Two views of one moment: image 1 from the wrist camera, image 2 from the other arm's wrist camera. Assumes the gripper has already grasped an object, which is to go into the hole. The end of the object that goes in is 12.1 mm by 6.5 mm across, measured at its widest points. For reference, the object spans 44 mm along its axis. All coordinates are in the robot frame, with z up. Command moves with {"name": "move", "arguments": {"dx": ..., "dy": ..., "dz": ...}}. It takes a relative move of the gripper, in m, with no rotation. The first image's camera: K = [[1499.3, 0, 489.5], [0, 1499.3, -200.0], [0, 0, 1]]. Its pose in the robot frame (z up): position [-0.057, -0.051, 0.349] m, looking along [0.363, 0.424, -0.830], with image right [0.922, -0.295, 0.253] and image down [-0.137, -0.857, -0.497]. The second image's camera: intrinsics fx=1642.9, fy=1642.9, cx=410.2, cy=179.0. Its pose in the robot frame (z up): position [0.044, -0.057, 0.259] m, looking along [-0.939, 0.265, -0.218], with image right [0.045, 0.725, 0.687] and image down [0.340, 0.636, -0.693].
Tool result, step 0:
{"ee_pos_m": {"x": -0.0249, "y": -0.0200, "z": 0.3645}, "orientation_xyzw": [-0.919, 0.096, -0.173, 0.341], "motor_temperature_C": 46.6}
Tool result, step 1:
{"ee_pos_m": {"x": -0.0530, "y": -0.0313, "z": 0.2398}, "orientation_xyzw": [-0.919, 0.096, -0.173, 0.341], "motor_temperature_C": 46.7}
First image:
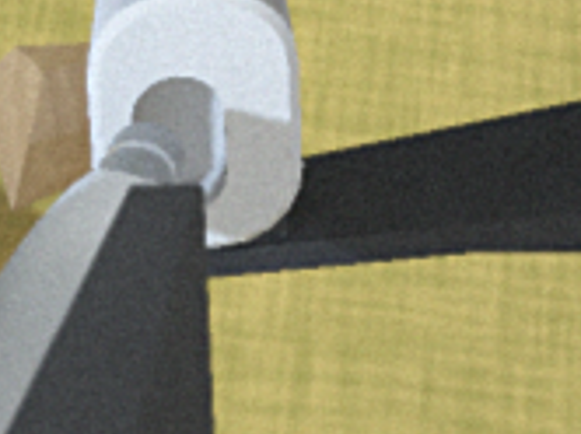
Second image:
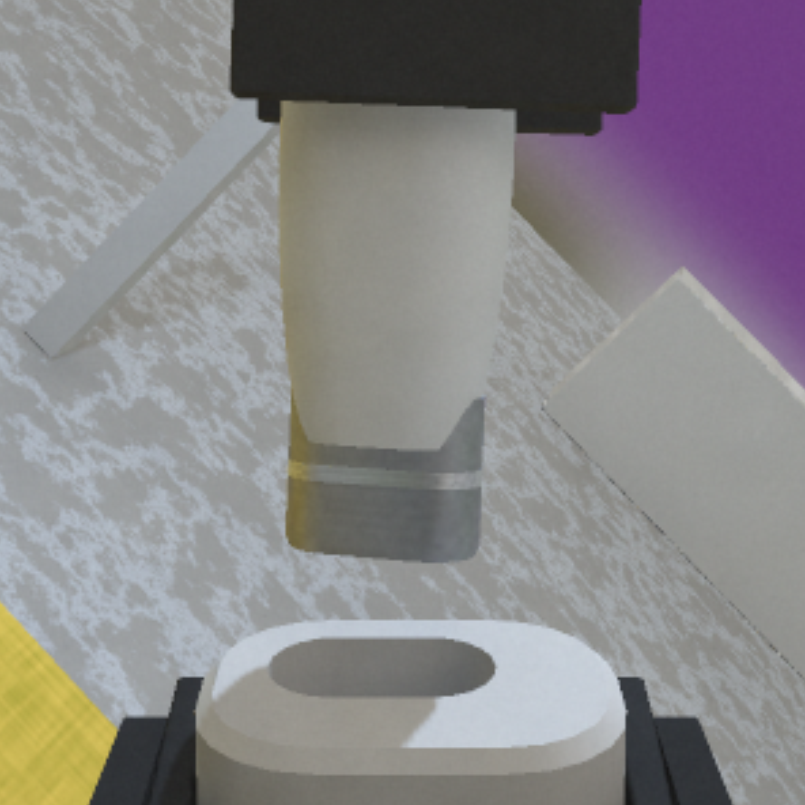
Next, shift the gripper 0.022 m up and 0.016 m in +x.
{"name": "move", "arguments": {"dx": 0.0160, "dy": 0.0000, "dz": 0.0220}}

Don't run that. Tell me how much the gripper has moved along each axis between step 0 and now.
{"x": -0.0281, "y": -0.0113, "z": -0.1247}

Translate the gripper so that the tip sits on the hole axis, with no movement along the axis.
{"name": "move", "arguments": {"dx": 0.0031, "dy": -0.0005, "dz": 0.0004}}

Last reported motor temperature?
46.7 C
